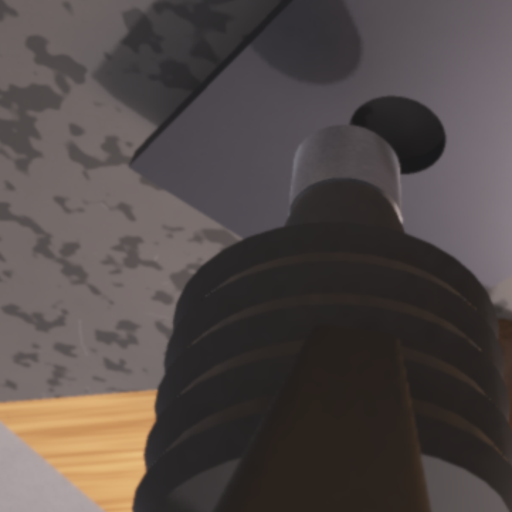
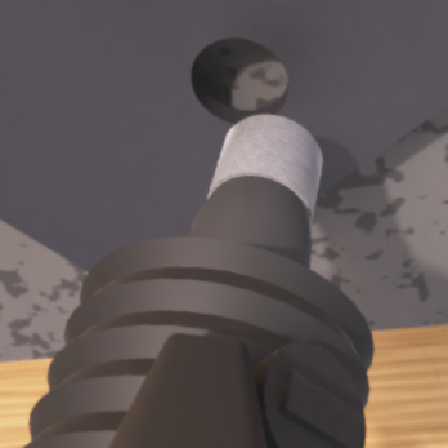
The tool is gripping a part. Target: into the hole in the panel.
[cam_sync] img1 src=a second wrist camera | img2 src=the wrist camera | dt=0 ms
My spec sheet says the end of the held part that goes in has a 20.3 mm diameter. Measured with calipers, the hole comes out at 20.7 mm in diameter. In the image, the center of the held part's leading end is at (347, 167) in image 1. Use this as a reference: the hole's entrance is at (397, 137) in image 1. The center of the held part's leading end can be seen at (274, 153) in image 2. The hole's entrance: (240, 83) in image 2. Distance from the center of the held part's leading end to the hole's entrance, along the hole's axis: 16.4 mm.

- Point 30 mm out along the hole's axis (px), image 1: (384, 236)
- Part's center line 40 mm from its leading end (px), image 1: (343, 314)
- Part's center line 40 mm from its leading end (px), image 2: (236, 307)
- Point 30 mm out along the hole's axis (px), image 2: (226, 174)
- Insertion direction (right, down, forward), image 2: [-0.01, -0.78, 0.62]
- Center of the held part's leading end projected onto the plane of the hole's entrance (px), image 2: (278, 106)
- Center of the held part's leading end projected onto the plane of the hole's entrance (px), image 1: (356, 115)
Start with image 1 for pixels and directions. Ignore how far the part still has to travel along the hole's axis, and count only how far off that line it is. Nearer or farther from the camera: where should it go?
farther
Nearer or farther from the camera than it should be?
nearer
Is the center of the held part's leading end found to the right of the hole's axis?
No
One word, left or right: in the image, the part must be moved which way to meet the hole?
right
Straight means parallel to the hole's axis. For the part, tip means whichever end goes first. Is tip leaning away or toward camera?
away
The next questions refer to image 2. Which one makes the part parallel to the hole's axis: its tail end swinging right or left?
Right
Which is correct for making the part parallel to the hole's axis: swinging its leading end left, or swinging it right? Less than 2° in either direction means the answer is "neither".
Left
